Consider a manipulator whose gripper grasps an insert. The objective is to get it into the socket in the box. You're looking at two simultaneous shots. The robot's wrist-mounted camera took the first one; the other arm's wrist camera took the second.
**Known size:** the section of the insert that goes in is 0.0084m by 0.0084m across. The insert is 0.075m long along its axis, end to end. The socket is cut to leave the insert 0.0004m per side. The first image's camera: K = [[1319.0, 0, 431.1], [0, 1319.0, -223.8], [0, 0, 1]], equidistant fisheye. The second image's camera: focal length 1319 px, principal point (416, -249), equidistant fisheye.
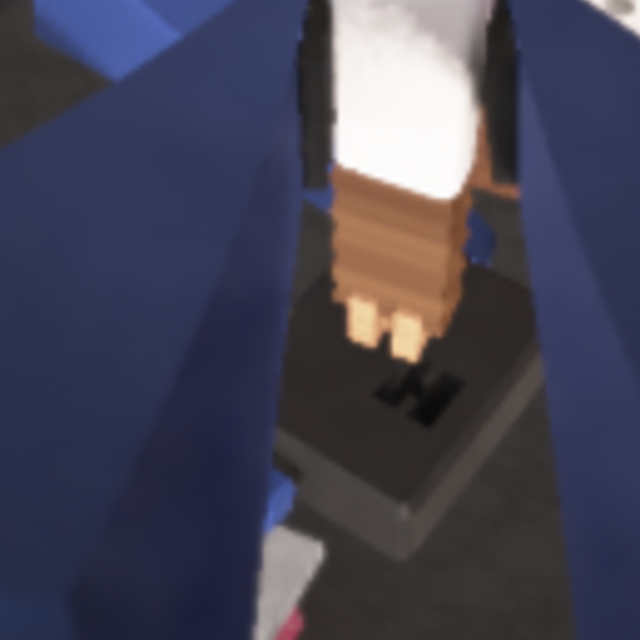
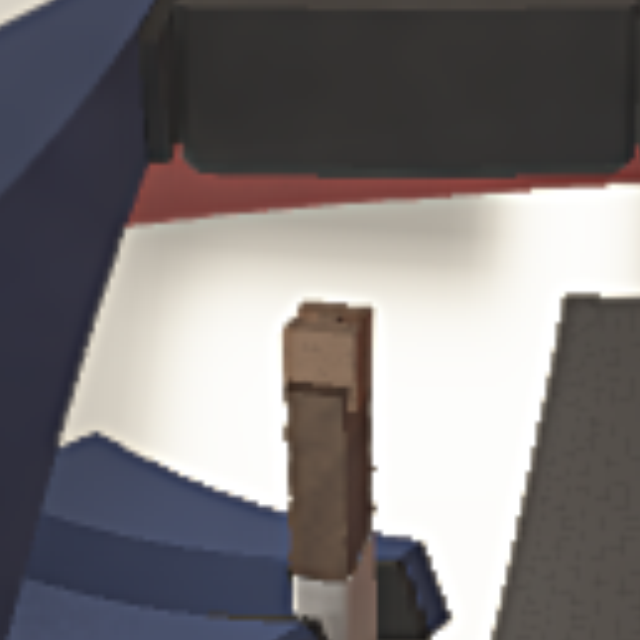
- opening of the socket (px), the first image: (420, 389)
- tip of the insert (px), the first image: (396, 324)
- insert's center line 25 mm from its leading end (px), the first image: (402, 199)
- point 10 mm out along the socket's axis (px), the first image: (423, 352)
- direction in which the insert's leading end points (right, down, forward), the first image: [-0.04, 0.83, 0.56]
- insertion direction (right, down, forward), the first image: [-0.04, 0.83, 0.56]
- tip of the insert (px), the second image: (328, 317)
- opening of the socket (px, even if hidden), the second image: (379, 111)
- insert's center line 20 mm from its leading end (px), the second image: (331, 468)
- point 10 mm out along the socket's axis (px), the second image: (380, 199)
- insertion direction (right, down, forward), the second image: [0.00, -1.00, -0.01]
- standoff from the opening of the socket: 24 mm
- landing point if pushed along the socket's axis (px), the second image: (324, 112)
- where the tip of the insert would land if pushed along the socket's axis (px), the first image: (392, 416)

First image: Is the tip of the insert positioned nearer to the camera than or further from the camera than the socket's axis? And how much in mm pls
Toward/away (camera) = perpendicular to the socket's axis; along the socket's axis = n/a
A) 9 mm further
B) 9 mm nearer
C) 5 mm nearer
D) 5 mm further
C

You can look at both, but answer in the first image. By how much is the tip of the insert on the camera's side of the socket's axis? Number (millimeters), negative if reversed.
5

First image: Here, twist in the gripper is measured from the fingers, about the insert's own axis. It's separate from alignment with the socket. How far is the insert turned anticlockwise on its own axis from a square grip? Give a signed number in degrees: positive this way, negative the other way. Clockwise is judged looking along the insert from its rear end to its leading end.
-22

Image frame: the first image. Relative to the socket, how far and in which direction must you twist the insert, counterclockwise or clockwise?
Twist it 13° clockwise.

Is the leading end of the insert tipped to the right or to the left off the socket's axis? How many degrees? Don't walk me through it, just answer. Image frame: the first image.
0 degrees

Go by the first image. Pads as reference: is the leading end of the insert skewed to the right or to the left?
left
